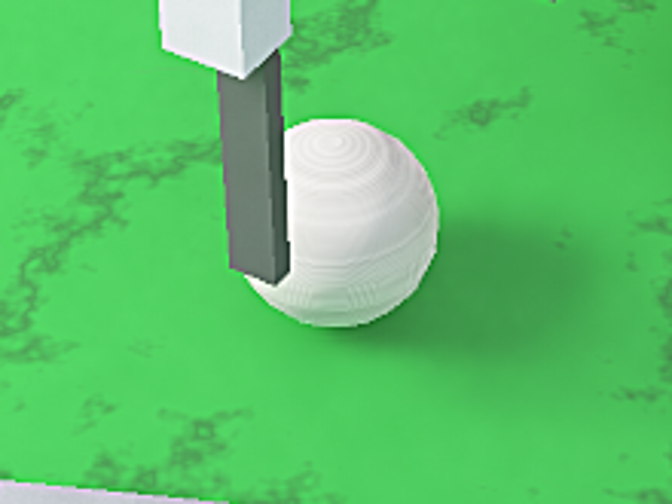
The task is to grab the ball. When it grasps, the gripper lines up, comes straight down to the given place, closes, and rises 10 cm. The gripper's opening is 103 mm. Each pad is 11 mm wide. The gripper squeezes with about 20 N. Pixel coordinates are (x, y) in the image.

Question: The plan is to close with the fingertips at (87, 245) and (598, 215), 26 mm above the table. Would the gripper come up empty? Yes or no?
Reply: No
